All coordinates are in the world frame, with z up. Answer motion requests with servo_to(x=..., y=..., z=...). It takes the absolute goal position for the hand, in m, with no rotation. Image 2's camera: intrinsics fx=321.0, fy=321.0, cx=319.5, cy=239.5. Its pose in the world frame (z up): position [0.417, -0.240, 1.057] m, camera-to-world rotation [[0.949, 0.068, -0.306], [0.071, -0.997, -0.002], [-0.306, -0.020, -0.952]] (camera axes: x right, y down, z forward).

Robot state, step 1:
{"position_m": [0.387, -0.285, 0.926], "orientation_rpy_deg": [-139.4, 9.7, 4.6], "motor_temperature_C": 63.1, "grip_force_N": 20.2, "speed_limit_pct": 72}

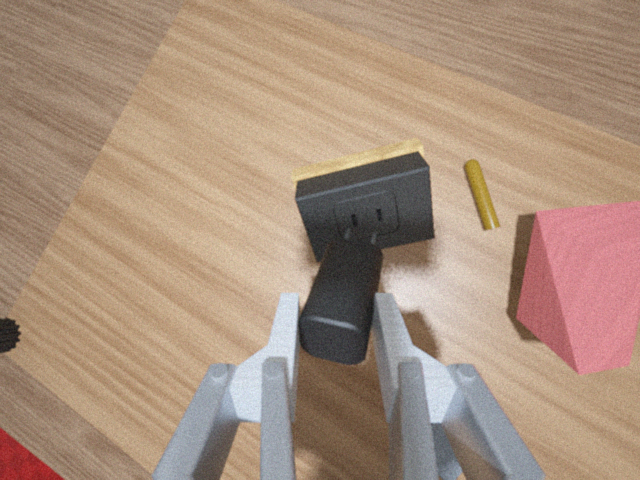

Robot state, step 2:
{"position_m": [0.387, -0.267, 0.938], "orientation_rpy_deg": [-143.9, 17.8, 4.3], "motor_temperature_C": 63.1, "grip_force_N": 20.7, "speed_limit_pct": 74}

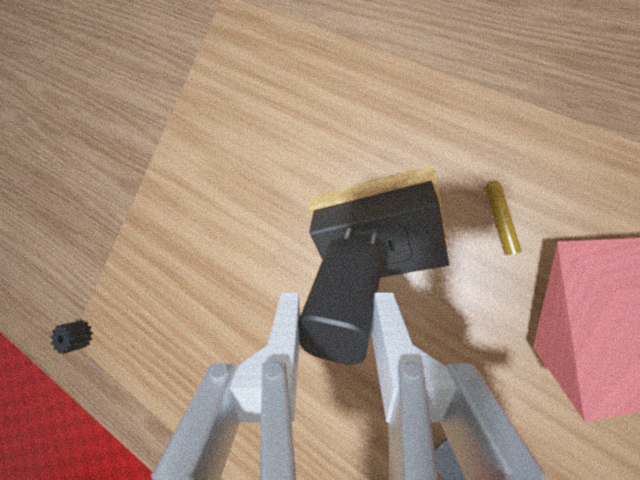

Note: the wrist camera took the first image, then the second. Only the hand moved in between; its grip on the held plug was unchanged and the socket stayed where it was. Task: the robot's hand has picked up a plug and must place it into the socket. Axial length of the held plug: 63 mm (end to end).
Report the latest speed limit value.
74%
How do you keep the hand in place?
servo_to(x=0.387, y=-0.267, z=0.938)
